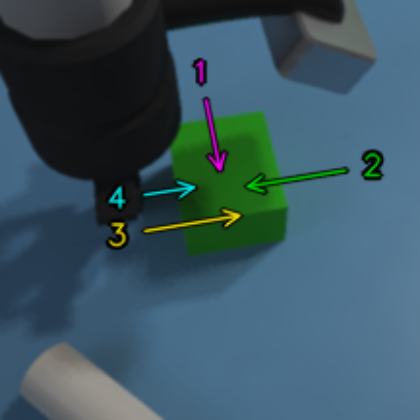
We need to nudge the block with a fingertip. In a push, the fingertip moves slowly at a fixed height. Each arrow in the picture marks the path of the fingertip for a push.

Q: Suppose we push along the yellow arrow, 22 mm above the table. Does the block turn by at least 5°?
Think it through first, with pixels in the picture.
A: The push goes from (144, 231) to (239, 215).
In the picture, it goes mostly right.
The center of mass is at (226, 182). Projected to the push's height, it's at (225, 178).
The push's line passes below the center of mass.
Pushing right, below the center of mass, turns it counterclockwise.
Answer: Yes
